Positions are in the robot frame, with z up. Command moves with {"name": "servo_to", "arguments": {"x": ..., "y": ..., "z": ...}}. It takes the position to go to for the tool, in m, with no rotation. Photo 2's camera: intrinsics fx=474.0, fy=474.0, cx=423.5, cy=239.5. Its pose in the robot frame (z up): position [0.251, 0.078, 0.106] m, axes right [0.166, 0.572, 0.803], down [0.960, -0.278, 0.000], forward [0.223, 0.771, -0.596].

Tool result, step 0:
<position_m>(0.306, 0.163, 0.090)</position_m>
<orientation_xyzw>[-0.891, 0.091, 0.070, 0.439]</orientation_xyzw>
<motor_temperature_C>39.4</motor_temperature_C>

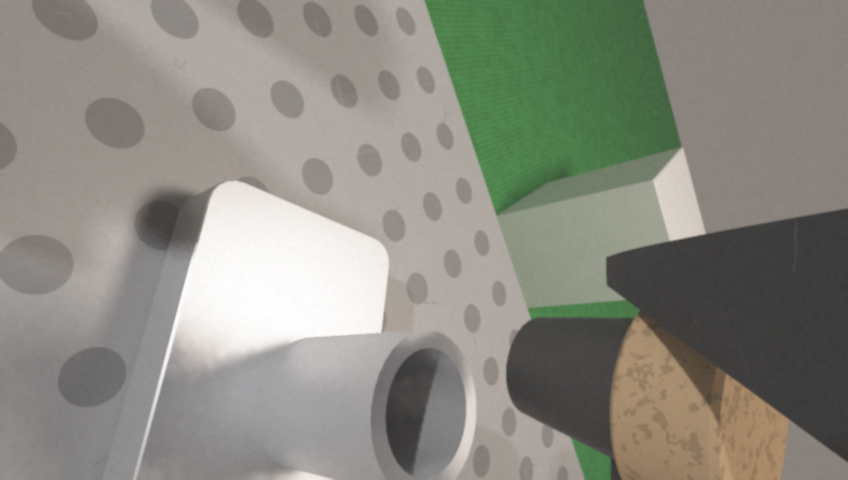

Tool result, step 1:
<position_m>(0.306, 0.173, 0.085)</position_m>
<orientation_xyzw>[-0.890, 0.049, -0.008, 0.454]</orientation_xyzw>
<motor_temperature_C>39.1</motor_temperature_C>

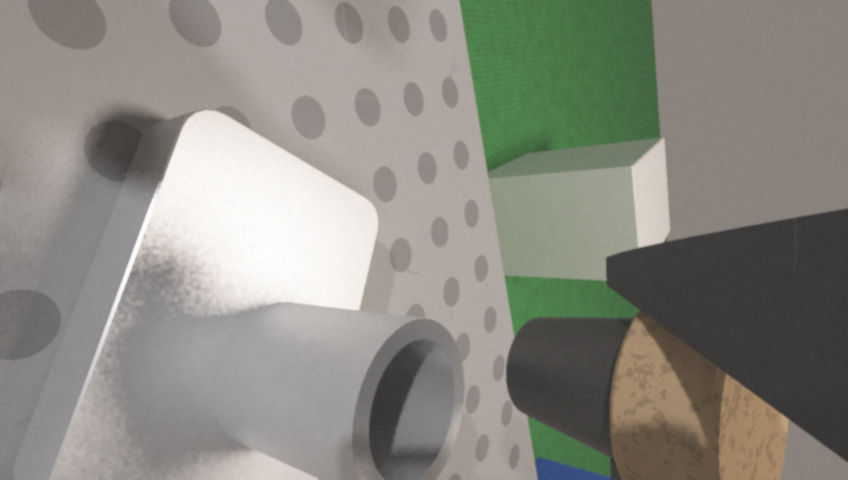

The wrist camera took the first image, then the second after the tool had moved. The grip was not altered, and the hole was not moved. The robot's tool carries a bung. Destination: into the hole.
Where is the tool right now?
(0.306, 0.173, 0.085)

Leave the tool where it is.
{"name": "servo_to", "arguments": {"x": 0.306, "y": 0.173, "z": 0.085}}

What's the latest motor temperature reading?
39.1 C

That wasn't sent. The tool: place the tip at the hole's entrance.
{"name": "servo_to", "arguments": {"x": 0.303, "y": 0.145, "z": 0.071}}
